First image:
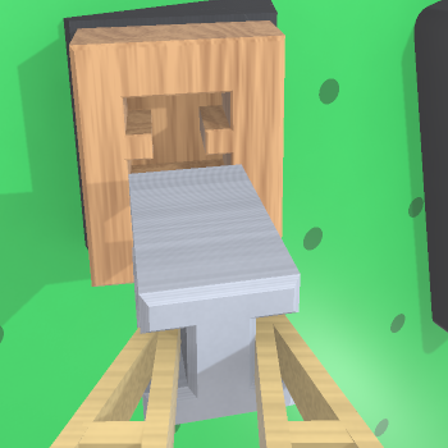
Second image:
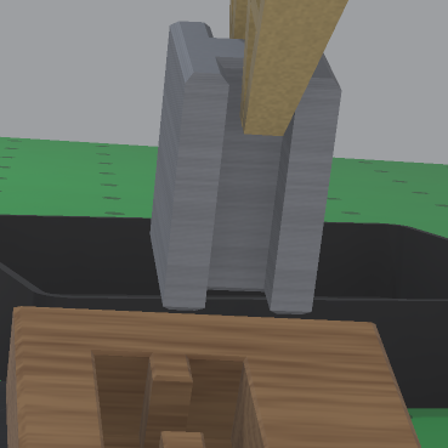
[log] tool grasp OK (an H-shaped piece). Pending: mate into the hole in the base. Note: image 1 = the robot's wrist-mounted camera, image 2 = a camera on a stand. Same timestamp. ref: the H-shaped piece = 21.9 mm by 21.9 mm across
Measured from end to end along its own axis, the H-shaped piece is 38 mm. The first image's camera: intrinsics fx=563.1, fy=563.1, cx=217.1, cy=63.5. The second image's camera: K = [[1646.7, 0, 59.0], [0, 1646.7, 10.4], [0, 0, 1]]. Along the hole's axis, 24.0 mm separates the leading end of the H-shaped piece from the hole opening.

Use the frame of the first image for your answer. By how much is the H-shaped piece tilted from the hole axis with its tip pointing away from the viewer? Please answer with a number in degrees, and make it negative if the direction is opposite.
1
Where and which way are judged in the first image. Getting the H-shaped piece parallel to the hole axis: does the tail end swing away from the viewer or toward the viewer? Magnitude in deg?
1° away
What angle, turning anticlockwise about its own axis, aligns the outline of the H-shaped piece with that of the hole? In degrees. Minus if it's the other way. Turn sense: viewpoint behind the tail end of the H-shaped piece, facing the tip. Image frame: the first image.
1
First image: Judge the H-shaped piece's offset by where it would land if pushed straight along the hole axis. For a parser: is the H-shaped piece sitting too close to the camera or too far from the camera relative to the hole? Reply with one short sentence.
It is too far from the camera.
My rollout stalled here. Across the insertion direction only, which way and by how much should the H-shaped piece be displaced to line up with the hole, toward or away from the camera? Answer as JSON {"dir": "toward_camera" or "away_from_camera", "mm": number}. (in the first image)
{"dir": "toward_camera", "mm": 5}
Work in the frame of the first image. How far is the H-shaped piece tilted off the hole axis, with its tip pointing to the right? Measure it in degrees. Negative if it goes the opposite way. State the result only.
-4
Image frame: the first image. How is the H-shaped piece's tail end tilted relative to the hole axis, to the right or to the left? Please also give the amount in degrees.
4° right
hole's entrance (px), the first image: [179, 145]
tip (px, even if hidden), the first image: [186, 216]
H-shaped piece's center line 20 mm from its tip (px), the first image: [202, 278]
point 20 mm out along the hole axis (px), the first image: [184, 186]
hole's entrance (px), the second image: [177, 403]
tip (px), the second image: [226, 278]
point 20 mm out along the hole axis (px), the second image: [193, 298]
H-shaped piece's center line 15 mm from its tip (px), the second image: [236, 190]
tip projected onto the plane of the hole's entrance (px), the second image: [207, 404]
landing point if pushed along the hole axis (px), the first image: [179, 163]
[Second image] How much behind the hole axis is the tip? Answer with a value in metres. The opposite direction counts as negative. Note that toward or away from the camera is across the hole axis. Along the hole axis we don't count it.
0.001
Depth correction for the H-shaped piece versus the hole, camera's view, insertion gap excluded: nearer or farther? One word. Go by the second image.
nearer
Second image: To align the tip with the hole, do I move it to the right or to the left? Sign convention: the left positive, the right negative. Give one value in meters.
0.005
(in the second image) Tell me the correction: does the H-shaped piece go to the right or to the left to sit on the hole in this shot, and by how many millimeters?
To the left, 5 millimeters
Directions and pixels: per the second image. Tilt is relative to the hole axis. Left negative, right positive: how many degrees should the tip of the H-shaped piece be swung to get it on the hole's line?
-2°
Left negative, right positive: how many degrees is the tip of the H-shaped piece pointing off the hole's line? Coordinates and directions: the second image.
2°
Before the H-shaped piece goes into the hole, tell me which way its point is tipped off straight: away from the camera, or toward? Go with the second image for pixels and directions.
Toward
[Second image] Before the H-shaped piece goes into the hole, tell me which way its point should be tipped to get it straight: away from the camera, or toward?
Away
